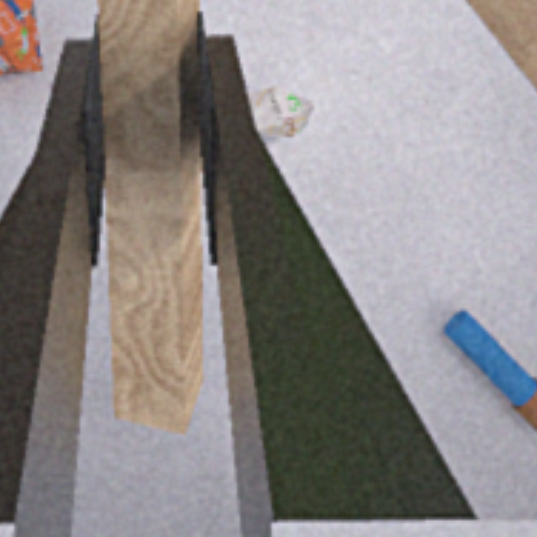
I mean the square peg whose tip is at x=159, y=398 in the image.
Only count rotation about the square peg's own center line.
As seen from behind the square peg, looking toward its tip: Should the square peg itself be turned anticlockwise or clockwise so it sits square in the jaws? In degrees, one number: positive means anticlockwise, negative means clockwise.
17
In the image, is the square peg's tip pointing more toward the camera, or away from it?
Away
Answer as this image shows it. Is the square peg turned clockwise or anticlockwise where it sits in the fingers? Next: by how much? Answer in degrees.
Clockwise, 17°
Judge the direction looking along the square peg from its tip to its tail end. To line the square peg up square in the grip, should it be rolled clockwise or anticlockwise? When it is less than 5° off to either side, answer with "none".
Clockwise
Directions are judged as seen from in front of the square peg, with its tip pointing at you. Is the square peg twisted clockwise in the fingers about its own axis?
No
